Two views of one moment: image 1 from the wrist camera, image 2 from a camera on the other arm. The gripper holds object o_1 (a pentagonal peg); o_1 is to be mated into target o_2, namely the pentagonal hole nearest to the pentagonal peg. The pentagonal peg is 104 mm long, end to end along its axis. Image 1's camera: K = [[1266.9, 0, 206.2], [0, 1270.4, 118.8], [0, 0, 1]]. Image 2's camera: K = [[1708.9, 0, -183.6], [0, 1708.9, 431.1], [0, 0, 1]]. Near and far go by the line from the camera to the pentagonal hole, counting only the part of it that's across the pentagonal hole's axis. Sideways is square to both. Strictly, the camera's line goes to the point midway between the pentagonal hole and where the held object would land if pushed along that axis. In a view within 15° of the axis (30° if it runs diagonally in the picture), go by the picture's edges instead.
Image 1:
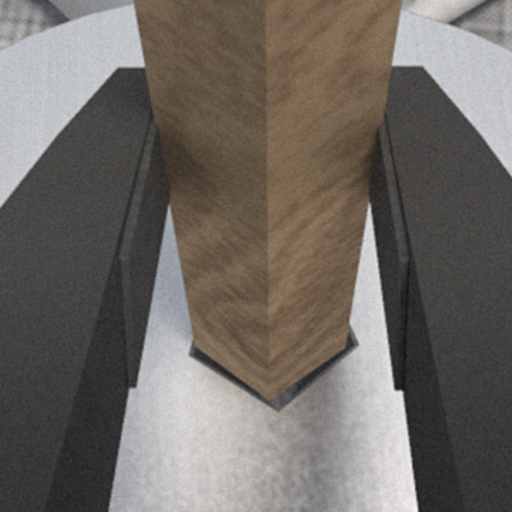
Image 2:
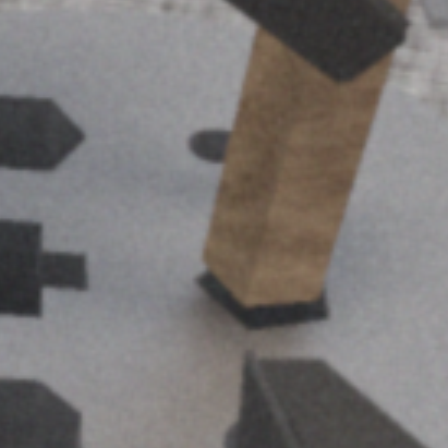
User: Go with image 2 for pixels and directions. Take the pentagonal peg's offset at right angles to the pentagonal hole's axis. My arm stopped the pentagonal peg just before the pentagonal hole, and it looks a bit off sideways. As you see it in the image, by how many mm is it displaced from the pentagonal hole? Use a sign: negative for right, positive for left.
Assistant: +1 mm

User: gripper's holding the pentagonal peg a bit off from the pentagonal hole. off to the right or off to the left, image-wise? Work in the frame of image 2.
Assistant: to the left

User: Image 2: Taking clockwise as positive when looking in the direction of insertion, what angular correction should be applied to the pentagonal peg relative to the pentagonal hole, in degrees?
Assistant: -4°

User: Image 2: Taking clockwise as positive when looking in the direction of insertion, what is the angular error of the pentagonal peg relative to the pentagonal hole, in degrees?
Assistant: 4°

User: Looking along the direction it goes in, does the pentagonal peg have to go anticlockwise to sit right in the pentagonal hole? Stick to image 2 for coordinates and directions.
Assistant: Yes
